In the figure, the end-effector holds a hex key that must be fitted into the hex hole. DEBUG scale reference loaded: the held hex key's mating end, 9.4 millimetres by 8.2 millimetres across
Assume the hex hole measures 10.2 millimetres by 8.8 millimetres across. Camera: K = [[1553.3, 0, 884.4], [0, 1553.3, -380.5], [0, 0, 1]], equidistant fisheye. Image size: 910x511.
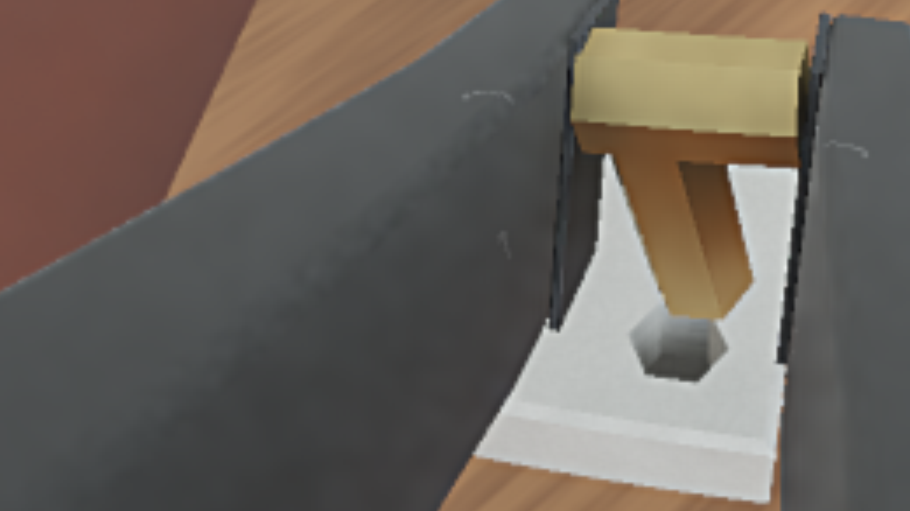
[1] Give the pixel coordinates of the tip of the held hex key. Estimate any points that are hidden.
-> (703, 280)
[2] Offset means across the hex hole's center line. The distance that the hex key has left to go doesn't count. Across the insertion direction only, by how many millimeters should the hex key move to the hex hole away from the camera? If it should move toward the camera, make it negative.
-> +2.5 mm
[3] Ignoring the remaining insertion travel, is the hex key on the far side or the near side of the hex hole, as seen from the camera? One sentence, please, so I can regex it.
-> It is on the near side.
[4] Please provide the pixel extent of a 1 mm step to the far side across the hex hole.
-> 8.5
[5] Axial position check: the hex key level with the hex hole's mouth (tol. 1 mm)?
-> No
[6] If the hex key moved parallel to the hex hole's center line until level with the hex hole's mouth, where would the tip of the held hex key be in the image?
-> (701, 364)
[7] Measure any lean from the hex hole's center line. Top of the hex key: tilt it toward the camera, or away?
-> Away
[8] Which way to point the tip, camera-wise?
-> Toward the camera.
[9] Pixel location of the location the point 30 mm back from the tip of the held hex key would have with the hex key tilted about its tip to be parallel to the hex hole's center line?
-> (709, 76)
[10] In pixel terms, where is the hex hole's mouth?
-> (678, 342)
